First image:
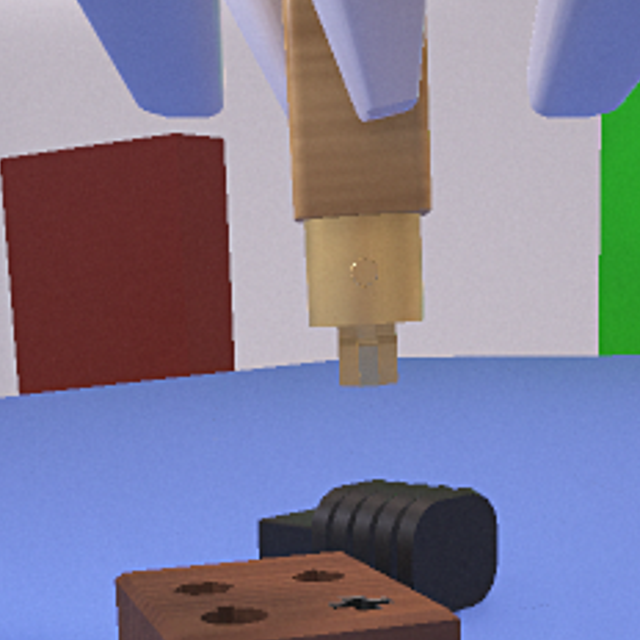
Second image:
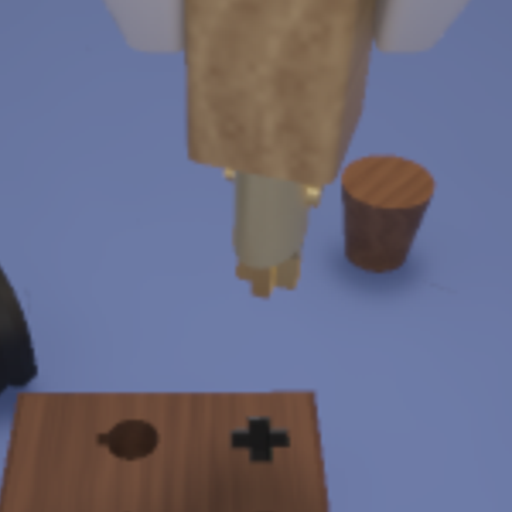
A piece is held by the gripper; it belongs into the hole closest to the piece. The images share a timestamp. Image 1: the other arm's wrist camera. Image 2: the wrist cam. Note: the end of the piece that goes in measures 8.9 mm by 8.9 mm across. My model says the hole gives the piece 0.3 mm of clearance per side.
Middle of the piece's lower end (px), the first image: (368, 384)
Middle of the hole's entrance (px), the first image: (360, 602)
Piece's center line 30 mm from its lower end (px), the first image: (360, 181)
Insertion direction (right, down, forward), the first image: [0.04, 0.97, 0.22]
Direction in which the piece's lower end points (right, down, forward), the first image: [0.06, 0.97, 0.22]
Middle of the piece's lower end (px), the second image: (267, 278)
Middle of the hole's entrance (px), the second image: (259, 438)
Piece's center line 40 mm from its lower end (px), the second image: (285, 14)
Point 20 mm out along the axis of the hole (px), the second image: (265, 357)
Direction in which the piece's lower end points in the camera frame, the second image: [0.00, 0.67, 0.74]
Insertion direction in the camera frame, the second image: [0.00, 0.69, 0.73]
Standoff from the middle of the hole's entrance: 34 mm
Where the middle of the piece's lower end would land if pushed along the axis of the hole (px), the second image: (258, 428)
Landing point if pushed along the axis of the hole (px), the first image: (374, 601)

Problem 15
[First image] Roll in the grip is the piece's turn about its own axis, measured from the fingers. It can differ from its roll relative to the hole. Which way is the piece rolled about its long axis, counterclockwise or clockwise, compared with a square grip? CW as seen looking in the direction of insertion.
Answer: Clockwise

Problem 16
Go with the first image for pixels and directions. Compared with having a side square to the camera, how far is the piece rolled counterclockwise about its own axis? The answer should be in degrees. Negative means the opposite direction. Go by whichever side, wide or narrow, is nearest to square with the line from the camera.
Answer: 1.0

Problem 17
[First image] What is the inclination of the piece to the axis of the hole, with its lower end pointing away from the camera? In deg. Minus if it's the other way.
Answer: 0.2

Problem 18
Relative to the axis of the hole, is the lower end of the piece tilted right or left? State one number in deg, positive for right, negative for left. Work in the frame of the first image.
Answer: 1.0

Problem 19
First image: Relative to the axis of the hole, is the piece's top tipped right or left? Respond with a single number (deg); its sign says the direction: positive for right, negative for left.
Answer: -1.0

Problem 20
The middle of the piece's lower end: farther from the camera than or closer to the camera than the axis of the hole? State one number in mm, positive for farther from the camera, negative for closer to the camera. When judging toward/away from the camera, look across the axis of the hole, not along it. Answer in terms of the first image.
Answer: 1

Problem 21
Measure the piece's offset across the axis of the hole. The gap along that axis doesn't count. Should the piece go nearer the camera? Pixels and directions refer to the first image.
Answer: Yes

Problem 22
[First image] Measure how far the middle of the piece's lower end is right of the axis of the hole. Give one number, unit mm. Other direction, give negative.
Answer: 2

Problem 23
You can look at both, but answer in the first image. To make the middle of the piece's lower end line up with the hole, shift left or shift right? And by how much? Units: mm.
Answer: Left, 2 mm

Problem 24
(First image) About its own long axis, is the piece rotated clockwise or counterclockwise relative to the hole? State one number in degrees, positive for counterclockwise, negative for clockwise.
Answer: -18.7

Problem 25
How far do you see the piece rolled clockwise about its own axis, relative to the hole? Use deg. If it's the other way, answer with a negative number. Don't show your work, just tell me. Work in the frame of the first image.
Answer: 18.7
